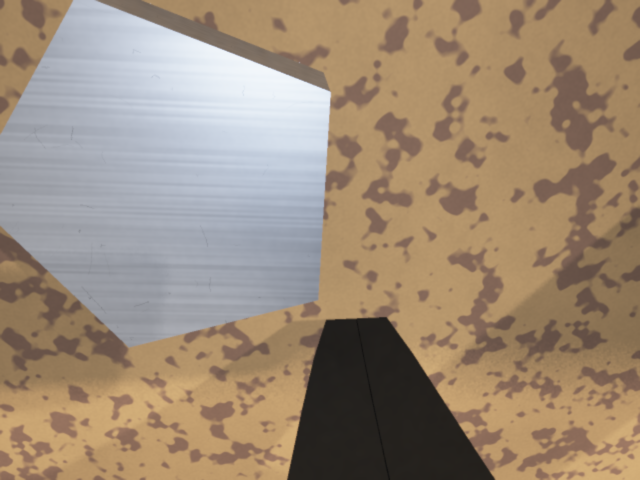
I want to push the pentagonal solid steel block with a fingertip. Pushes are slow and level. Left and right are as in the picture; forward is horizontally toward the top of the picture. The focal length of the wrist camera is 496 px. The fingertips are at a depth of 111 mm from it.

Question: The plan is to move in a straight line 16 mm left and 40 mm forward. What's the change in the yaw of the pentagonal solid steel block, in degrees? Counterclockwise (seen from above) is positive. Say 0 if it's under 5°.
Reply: 29

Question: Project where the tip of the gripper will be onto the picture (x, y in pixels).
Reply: [275, 161]

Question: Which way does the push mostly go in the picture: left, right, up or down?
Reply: up

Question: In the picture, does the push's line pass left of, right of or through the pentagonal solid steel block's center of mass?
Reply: Right of it
